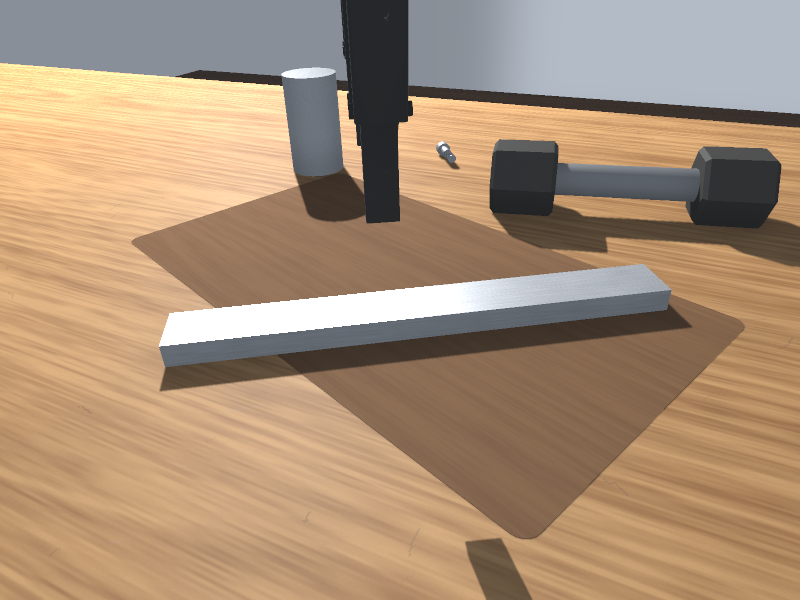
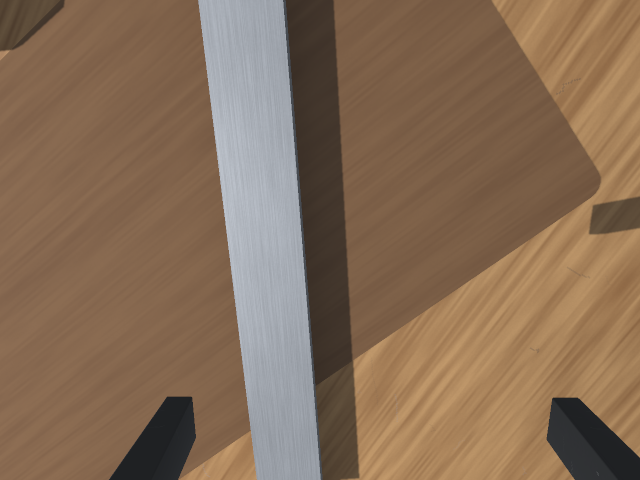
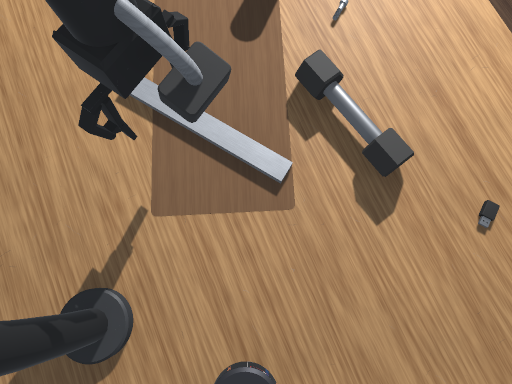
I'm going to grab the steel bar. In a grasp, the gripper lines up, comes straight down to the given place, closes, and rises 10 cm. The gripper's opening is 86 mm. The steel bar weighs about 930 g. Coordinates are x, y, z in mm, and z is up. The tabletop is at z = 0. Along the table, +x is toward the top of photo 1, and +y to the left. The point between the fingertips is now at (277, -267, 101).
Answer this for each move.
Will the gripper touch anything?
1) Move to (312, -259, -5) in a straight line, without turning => Yes.
